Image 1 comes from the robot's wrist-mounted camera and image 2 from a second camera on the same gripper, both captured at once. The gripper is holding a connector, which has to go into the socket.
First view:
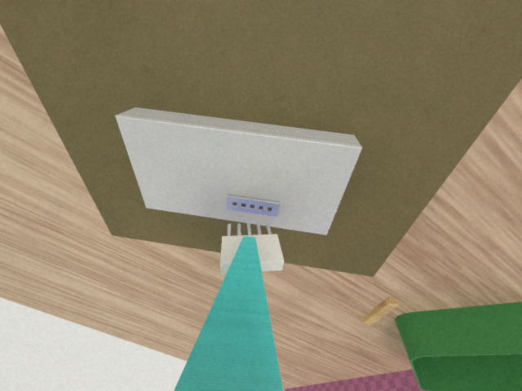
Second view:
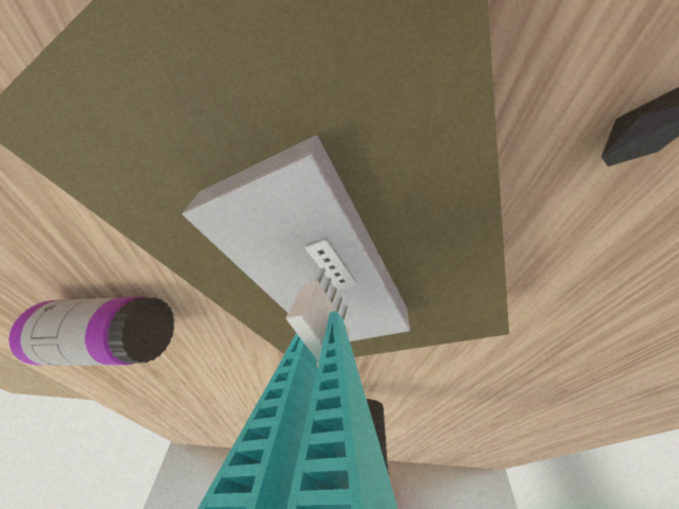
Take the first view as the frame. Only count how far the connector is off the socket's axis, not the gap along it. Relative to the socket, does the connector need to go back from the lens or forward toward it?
Forward toward the lens, 2 mm.

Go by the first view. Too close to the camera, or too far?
Too far.

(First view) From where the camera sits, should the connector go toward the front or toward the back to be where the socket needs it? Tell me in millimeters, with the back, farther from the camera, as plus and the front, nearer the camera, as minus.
-2 mm

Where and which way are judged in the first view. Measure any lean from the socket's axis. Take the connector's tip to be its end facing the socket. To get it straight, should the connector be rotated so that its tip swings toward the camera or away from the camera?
Toward the camera

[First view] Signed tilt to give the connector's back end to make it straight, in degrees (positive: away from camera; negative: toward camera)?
+6°

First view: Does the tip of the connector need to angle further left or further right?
Further right

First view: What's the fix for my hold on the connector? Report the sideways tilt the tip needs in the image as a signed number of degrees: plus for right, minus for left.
13°

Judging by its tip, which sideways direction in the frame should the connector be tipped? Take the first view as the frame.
Right
